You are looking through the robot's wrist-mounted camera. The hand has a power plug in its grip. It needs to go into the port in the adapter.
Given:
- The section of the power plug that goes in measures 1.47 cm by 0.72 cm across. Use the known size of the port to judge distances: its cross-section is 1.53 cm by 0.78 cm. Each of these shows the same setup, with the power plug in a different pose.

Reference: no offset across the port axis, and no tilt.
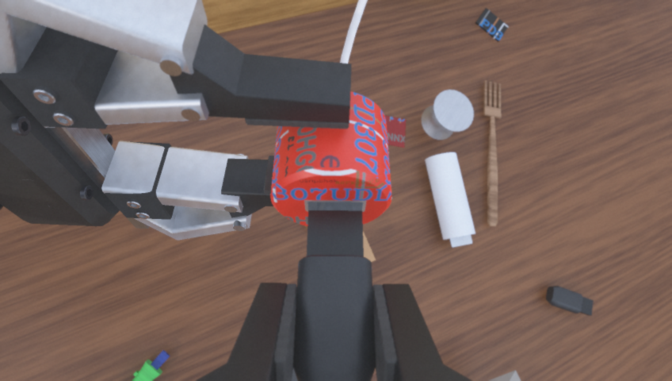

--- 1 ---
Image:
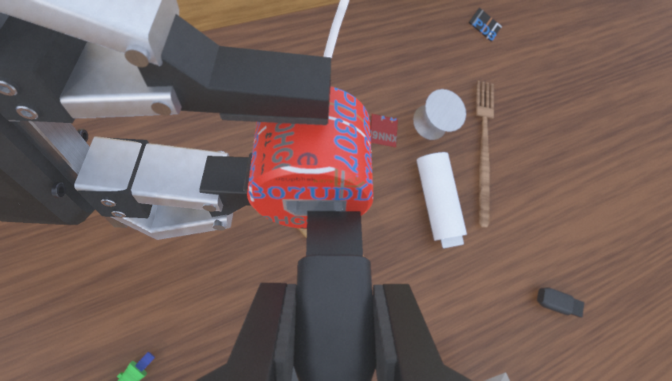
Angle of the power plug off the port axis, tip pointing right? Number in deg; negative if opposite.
-1
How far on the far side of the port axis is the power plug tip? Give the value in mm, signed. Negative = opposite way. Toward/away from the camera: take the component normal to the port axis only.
4
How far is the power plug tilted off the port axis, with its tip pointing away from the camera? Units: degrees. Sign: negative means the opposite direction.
1
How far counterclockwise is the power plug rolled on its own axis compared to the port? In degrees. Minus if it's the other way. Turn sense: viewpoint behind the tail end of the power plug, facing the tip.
-1
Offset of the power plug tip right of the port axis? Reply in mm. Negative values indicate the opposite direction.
5
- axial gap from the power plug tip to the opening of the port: 0 mm

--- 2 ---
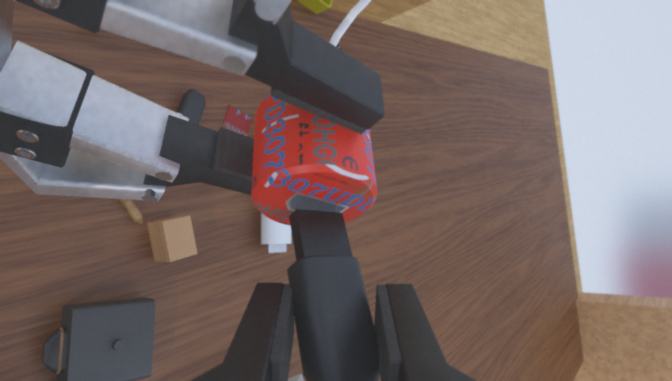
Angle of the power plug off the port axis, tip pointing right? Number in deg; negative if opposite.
-8
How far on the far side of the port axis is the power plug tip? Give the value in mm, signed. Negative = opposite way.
3
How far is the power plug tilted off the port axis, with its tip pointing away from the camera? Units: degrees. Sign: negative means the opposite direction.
-2
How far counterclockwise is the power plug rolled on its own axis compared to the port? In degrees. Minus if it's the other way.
3
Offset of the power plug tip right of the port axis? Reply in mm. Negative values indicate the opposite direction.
0
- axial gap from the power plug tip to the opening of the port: 2 mm

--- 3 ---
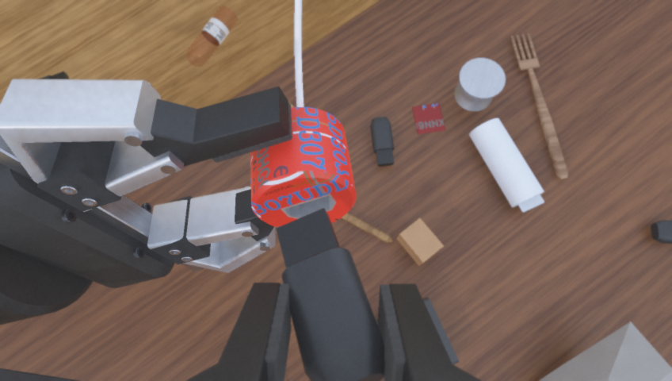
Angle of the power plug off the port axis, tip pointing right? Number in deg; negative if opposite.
-10
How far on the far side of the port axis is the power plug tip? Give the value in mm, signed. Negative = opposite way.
-11
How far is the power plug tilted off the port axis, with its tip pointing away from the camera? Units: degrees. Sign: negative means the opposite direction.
4
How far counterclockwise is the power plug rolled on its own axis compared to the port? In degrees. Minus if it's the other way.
-4
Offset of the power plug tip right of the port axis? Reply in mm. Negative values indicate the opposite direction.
-2
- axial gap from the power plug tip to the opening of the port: 12 mm

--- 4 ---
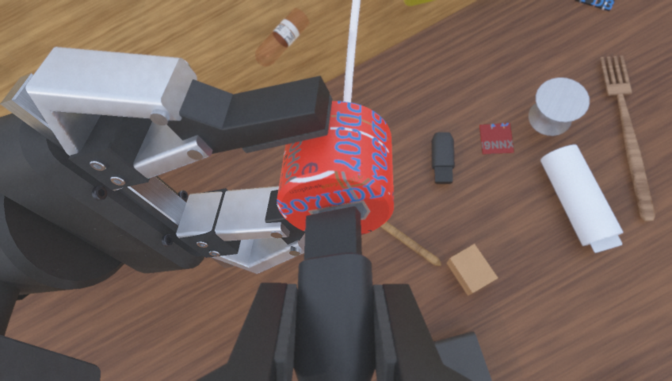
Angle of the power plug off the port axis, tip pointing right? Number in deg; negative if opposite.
-3
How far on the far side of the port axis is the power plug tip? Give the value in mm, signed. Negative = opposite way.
-3
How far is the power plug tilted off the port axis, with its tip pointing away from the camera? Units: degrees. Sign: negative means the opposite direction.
-5
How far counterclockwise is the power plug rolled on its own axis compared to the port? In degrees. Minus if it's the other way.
0
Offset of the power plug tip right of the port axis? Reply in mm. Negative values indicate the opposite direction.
-2
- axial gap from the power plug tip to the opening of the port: 3 mm

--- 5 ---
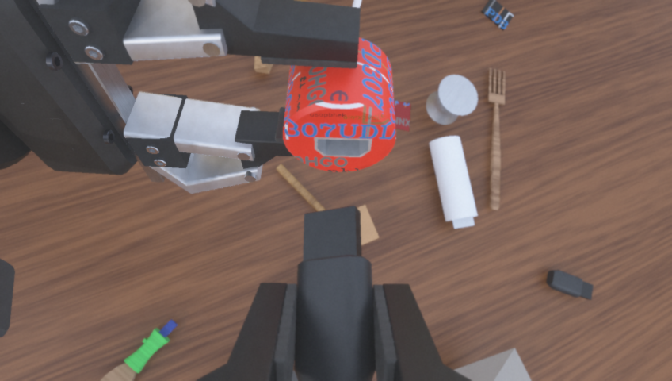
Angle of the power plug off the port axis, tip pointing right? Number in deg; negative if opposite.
-2
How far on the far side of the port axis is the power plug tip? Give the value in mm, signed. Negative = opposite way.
0
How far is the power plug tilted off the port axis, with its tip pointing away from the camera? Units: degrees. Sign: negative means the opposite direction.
-5
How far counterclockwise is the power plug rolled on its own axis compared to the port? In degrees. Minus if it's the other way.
22
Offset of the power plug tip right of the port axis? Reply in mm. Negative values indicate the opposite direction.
-2
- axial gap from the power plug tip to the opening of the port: 22 mm
